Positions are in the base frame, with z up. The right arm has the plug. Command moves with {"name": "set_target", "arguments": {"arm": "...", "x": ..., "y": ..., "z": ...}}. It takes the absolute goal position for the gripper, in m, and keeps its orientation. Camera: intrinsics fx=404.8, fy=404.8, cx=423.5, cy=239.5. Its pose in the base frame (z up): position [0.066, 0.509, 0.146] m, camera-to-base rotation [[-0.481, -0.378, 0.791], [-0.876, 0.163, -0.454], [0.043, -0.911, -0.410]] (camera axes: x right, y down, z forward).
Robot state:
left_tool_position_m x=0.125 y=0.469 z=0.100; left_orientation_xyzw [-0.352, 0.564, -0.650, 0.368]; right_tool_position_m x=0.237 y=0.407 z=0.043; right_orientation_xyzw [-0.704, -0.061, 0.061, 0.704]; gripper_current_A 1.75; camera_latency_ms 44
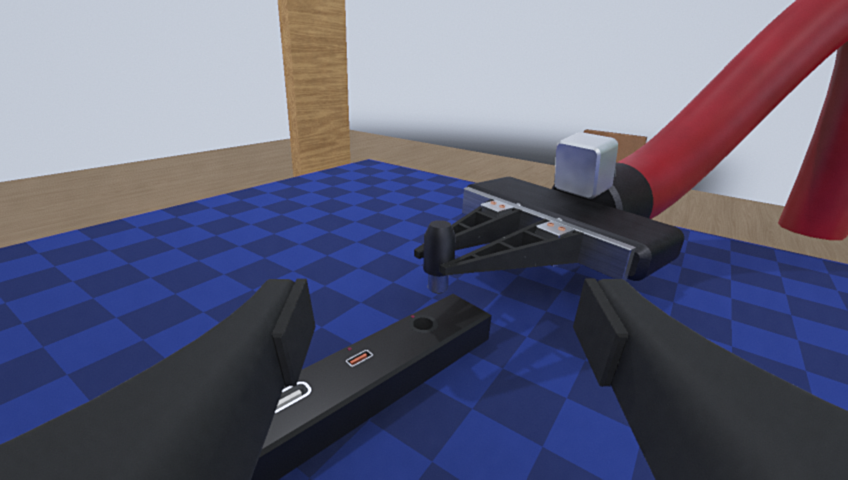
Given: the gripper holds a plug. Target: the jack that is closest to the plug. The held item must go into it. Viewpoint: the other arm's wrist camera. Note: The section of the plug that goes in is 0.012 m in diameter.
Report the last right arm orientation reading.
[-0.704, -0.061, 0.061, 0.704]

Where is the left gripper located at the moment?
x=0.125 y=0.469 z=0.100

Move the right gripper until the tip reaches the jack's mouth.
{"name": "set_target", "arguments": {"arm": "right", "x": 0.235, "y": 0.417, "z": 0.024}}
